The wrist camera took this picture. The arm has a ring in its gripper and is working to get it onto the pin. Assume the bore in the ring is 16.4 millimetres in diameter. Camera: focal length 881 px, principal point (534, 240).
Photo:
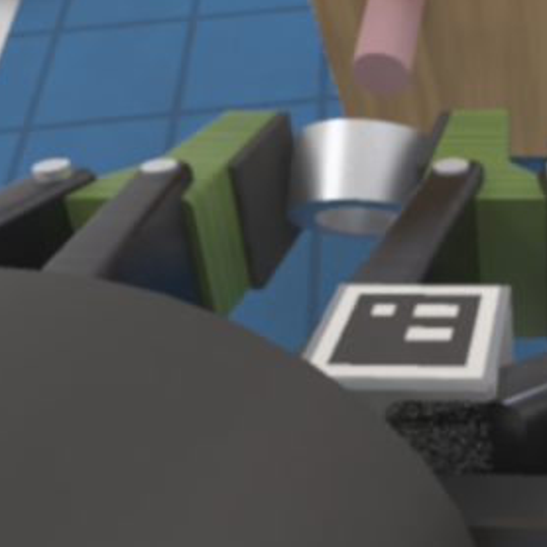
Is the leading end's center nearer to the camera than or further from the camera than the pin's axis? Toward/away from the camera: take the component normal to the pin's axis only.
Further

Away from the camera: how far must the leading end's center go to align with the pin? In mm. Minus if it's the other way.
-6.3

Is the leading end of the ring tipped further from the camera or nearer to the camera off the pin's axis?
Nearer

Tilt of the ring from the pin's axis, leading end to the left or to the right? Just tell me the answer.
Left

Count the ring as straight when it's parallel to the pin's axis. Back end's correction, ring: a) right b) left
b
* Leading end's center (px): (370, 147)
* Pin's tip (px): (380, 74)
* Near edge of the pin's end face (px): (384, 53)
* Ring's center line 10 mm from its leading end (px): (366, 202)
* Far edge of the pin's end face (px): (376, 94)
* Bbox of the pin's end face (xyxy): [351, 52, 409, 95]
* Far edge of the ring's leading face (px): (362, 170)
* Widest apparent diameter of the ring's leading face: 151 px
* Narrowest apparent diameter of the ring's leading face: 52 px
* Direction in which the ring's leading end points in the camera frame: [0.02, -0.97, 0.26]
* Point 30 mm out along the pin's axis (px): (351, 210)
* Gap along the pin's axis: 11.3 mm
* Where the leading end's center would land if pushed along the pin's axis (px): (380, 100)
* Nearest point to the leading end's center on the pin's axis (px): (370, 121)
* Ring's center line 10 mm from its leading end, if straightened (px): (361, 192)
